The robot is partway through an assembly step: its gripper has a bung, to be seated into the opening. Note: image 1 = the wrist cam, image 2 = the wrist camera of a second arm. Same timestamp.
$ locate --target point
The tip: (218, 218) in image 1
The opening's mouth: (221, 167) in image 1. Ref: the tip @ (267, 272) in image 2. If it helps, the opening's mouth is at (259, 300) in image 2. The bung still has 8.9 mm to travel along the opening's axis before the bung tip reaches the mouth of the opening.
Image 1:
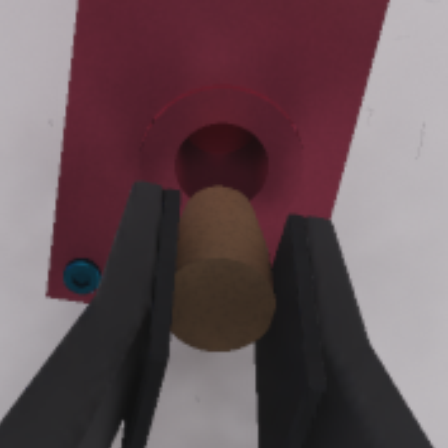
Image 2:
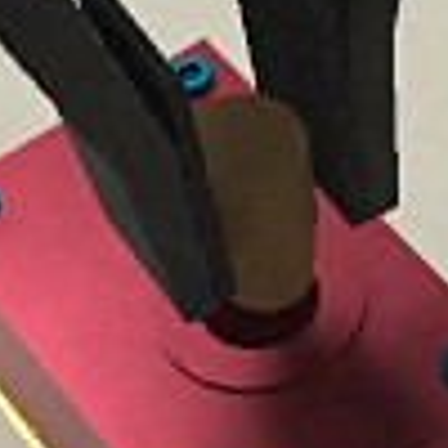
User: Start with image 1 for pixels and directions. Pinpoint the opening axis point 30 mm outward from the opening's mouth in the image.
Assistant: (224, 265)
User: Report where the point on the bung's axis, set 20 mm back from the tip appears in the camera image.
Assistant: (217, 297)
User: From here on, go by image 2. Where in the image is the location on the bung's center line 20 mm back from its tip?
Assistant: (242, 161)
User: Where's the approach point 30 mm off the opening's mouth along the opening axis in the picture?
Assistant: (211, 125)
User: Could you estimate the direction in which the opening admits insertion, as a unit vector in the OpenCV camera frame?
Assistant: [0.10, 0.56, 0.82]
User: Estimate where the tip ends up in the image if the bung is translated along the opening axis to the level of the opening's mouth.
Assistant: (280, 321)
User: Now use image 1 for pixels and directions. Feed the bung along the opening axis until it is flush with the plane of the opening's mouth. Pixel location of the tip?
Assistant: (217, 191)
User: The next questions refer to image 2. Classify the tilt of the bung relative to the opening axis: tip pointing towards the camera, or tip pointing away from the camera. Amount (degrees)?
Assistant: Away, 4°
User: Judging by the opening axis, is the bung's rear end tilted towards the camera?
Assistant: Yes
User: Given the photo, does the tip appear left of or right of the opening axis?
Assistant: Right
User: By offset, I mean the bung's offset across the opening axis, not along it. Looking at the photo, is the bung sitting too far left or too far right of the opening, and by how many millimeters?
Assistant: Too far right, 2 mm
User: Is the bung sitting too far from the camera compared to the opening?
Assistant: No
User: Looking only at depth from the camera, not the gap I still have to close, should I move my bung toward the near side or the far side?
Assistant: Toward the far side.
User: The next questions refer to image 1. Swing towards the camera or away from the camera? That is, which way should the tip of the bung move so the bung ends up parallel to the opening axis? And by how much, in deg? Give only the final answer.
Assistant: Away, 4°
